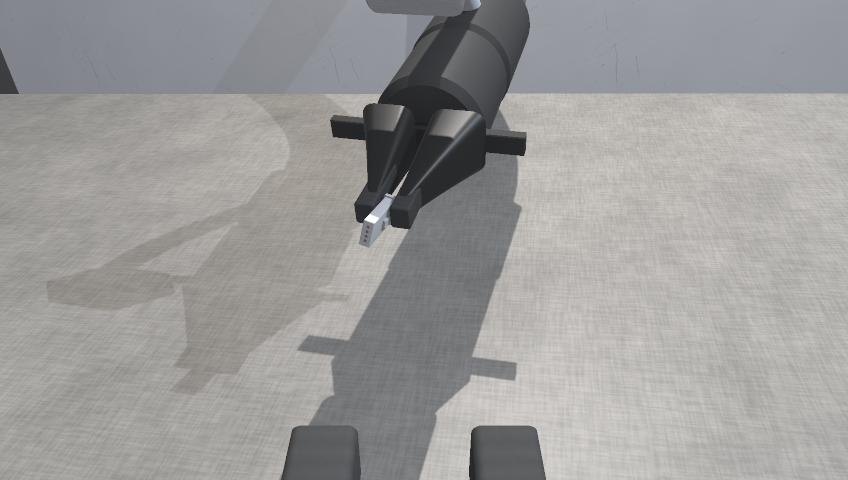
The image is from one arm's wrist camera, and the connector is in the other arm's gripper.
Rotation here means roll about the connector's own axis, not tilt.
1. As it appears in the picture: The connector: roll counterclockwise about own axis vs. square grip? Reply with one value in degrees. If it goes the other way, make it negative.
-13
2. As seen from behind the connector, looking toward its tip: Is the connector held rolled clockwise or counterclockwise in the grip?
Counterclockwise
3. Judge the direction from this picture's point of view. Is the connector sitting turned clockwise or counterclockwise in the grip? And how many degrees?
Clockwise, 13 degrees
